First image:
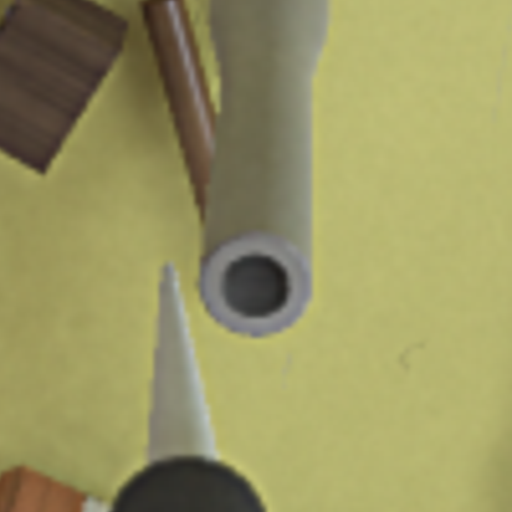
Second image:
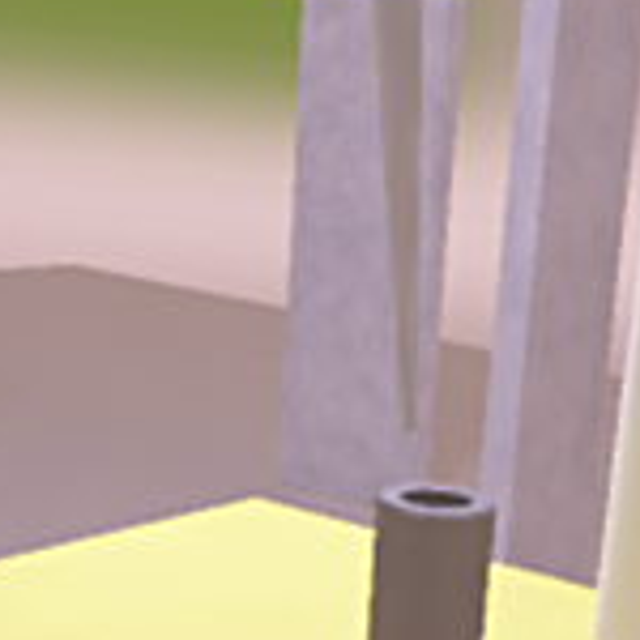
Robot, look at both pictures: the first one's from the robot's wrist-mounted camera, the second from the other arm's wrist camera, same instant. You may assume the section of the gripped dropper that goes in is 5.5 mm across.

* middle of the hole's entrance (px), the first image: [255, 286]
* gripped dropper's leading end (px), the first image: [167, 269]
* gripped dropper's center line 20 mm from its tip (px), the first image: [173, 349]
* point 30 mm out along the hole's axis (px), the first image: [247, 443]
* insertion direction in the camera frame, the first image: [0.07, -0.54, 0.84]
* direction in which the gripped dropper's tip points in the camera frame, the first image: [0.00, -0.47, 0.88]
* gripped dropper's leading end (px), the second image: [408, 431]
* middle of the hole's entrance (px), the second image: [436, 498]
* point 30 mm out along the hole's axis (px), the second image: [469, 103]
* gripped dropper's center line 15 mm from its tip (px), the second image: [403, 221]
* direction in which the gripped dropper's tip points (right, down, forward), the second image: [0.00, 0.95, 0.30]
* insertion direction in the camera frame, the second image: [-0.10, 0.93, 0.34]
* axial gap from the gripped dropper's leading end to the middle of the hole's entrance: 0.007 m
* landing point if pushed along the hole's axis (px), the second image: [401, 521]
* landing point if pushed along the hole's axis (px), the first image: [172, 238]
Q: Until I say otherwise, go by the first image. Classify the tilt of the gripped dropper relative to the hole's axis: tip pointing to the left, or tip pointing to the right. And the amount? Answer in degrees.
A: 4° left
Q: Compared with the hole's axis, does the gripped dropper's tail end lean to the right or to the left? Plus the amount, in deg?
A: 4° right
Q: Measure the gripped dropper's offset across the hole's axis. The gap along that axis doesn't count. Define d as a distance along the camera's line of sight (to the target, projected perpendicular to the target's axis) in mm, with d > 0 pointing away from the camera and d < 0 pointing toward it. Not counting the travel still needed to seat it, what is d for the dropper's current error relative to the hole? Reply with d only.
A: -4
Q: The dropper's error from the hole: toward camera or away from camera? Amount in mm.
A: Toward camera, 4 mm.
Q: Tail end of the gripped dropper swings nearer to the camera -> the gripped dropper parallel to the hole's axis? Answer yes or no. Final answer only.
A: no
